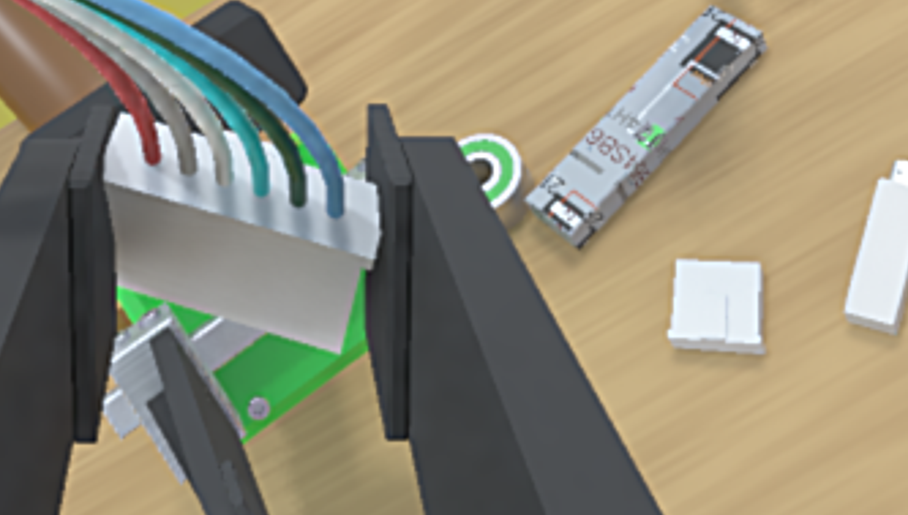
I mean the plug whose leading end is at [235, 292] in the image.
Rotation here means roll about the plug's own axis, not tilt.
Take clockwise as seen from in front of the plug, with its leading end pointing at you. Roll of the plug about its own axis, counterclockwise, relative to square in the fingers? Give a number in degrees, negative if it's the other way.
16.9
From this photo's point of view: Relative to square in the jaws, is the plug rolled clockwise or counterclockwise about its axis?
clockwise
